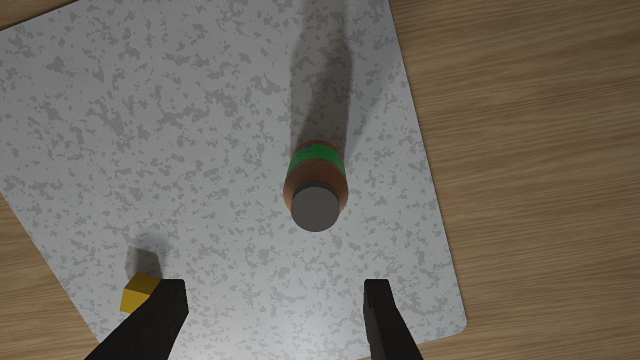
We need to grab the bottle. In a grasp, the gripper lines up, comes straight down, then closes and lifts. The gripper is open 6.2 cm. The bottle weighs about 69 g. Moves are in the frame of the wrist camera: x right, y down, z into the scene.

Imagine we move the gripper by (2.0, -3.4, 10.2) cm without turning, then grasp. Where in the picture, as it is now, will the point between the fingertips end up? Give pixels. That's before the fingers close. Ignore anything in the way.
(327, 191)

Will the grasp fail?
No

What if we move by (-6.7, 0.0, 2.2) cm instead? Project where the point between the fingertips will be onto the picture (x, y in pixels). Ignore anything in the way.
(118, 280)

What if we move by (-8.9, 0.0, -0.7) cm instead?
(6, 302)
